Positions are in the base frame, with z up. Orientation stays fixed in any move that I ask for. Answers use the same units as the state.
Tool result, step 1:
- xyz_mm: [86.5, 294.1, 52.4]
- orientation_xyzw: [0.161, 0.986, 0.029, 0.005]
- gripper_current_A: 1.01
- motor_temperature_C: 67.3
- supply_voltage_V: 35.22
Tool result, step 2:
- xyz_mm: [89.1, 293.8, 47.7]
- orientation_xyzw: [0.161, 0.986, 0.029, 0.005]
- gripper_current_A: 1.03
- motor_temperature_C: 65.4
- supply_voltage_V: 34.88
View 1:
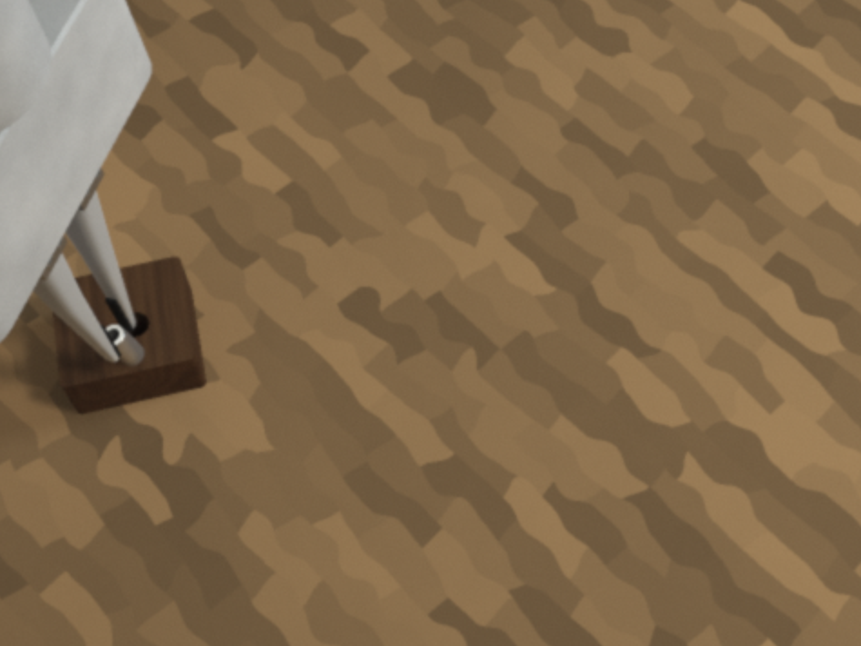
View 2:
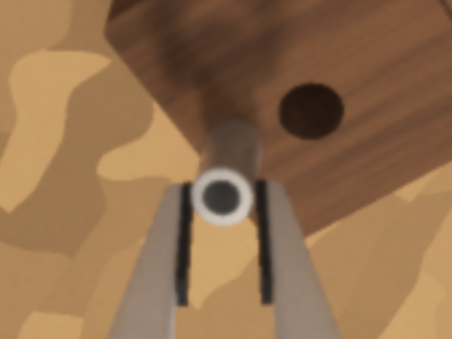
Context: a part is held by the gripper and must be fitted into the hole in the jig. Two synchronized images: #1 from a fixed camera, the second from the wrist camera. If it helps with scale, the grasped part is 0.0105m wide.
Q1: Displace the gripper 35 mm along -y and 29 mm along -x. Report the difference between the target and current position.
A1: [-29.0, -35.0, 0.0]

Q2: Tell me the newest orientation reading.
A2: [0.161, 0.986, 0.029, 0.005]

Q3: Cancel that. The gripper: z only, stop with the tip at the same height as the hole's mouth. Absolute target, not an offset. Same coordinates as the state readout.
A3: [89.1, 293.8, 46.2]

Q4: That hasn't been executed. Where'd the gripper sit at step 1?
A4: [86.5, 294.1, 52.4]
